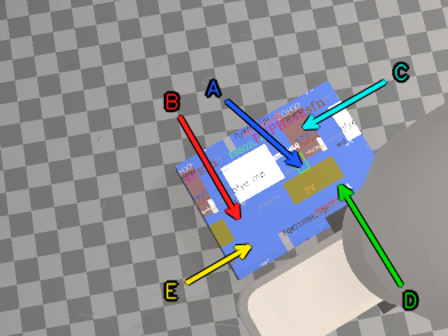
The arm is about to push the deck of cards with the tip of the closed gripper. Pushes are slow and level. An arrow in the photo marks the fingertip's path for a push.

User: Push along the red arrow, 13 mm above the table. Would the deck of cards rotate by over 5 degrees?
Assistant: Yes
